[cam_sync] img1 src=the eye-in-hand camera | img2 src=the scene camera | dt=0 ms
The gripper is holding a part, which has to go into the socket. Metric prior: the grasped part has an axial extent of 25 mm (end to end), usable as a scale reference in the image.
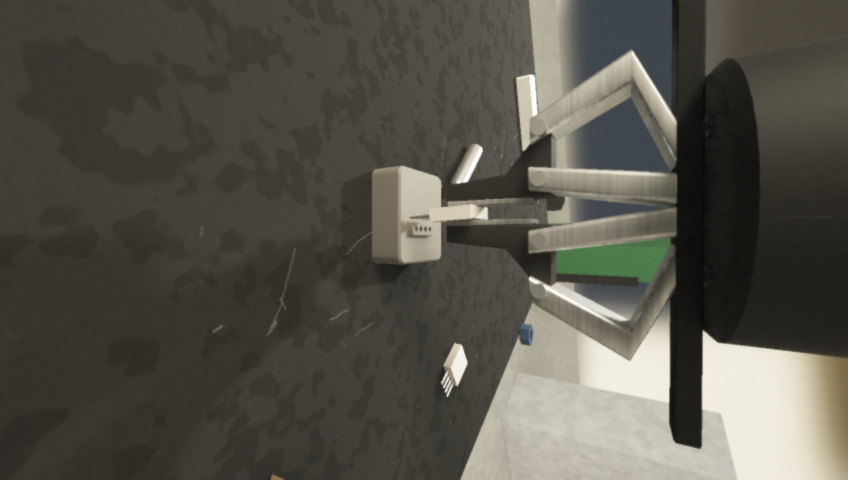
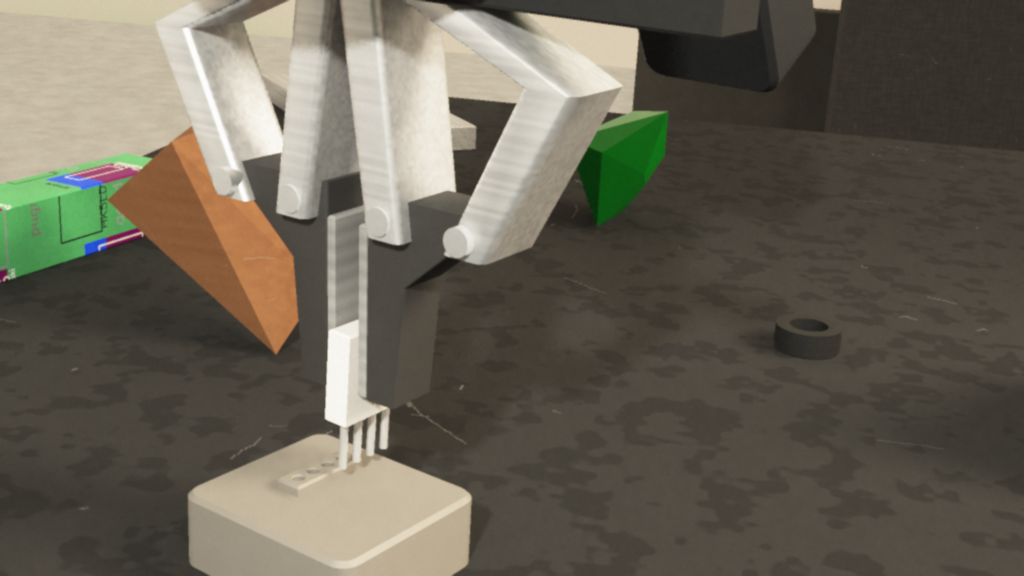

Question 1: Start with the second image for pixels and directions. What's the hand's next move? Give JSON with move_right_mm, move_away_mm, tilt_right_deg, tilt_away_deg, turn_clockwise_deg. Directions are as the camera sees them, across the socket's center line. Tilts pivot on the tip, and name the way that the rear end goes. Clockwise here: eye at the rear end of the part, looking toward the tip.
{"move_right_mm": -7.2, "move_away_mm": -1.5, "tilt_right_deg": -2, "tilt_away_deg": 2, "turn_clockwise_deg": 1}
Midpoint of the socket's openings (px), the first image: [423, 229]
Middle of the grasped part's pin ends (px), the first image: [418, 217]
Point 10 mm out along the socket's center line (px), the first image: [445, 229]
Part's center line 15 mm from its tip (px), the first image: [453, 214]
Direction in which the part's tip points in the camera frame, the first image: [-0.86, 0.04, 0.51]
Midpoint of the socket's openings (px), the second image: [320, 467]
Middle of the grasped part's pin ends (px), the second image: [363, 457]
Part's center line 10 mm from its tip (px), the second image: [366, 404]
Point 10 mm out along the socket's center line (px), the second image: [321, 413]
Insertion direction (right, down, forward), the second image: [-0.06, 0.95, 0.32]
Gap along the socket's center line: 1.2 mm
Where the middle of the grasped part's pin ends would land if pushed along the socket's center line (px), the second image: [363, 463]
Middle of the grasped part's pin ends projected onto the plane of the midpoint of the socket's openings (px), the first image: [415, 217]

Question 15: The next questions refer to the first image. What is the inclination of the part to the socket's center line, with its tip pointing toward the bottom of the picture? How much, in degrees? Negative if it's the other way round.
+2
